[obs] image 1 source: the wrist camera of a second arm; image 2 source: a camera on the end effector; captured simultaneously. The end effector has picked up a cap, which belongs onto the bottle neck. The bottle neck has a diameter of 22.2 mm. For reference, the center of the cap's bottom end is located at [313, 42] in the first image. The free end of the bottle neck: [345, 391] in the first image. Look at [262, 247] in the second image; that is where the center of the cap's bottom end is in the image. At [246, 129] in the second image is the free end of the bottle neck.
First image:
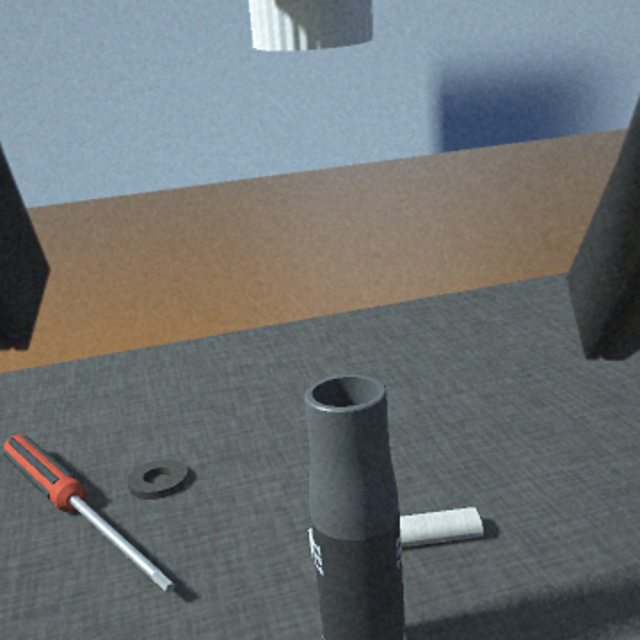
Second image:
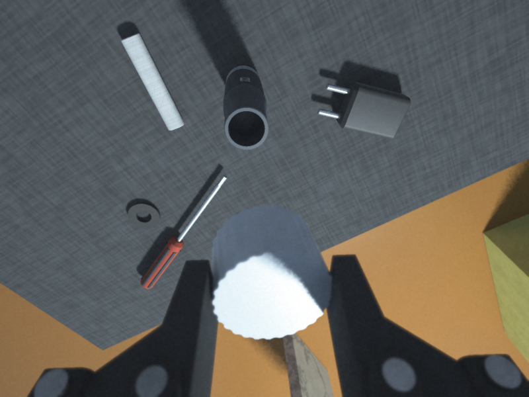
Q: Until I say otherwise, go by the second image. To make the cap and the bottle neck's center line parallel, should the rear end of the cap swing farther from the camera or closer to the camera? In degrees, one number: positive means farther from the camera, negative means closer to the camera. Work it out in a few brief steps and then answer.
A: Leading end at [262, 247]
10 mm back along its center line: [268, 274]
If it were straight, that would be at [265, 275]
The difference has a component of 1.0 px closer to the camera
At about 3.0 px/mm, that's 1.0 / 3.0 = 0.3 mm
Its rear end leans asin(0.3 / 10) = 2° that way, so its leading end points farther from the camera
So: +2

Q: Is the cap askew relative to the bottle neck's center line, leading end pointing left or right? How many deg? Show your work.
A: Leading end at [262, 247]
10 mm back along its center line: [268, 274]
If it were straight, that would be at [265, 275]
The difference has a component of 3.3 px right
At about 4.19 px/mm, that's 3.3 / 4.19 = 0.8 mm
Its rear end leans asin(0.8 / 10) = 5° that way, so its leading end points left
So: Left, 5°

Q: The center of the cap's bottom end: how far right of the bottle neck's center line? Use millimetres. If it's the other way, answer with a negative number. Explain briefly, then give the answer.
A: Leading end at [262, 247], bottle neck at [246, 129]
Gap along the axis ≈ 87.4 mm
Pushed straight on, it lands at [251, 130]
Its miss has a component of 4.3 px right
Scale that way ≈ 2.03 px/mm
Offset = 4.3 / 2.03 = 2.1 mm
So: +2.1
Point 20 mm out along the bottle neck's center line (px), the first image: [339, 322]
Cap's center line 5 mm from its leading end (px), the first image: [312, 18]
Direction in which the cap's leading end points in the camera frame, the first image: [0.06, 0.88, 0.47]
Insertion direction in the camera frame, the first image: [0.08, 0.92, 0.39]
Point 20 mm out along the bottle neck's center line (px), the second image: [247, 145]
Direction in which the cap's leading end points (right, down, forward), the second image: [-0.15, -0.50, 0.85]
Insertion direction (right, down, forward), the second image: [-0.07, -0.53, 0.84]
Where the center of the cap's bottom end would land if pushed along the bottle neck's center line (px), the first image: [341, 394]
